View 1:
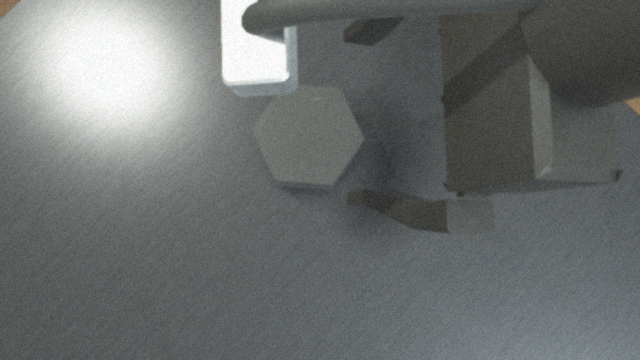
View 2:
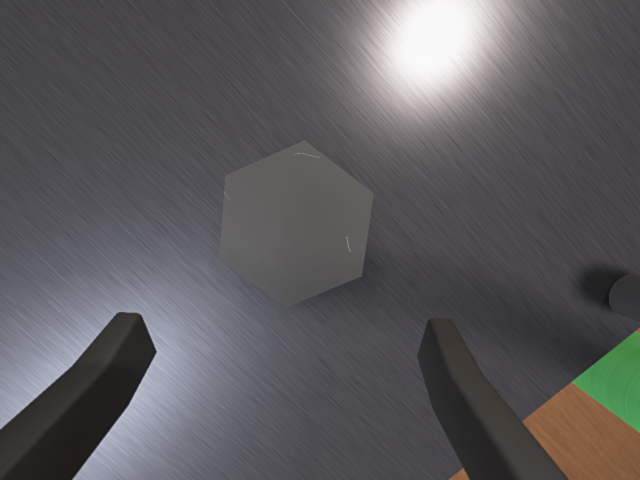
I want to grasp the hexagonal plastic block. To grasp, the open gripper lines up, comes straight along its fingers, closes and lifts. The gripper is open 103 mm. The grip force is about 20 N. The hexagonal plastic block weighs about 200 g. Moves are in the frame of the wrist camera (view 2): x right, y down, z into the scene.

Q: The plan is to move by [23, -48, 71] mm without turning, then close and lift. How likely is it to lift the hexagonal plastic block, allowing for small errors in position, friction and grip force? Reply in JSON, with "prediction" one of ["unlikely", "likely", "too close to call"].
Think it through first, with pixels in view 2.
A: Open fingertips: [251, 219] and [421, 223]
Their height above the table: 18 mm
Way in: a finger hits the hexagonal plastic block at [237, 270].
Answer: {"prediction": "unlikely"}
